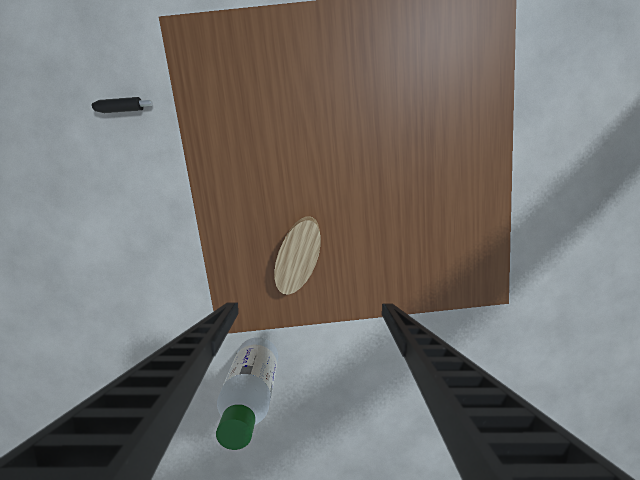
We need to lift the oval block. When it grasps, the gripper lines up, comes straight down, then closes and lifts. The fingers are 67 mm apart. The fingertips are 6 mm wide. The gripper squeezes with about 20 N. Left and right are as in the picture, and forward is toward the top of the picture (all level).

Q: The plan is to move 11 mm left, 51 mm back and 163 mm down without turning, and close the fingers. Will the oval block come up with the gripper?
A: No.

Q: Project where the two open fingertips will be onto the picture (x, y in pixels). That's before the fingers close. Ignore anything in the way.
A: [268, 288] and [333, 289]

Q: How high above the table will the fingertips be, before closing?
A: 15 mm
